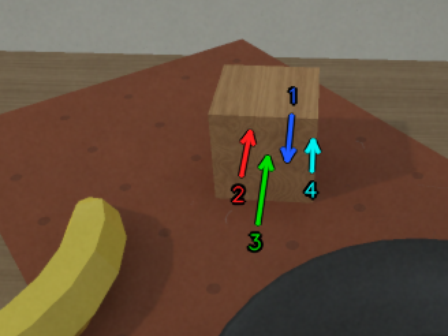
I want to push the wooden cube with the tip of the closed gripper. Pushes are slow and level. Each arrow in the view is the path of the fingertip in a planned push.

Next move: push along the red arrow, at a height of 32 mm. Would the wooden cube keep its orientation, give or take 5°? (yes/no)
no
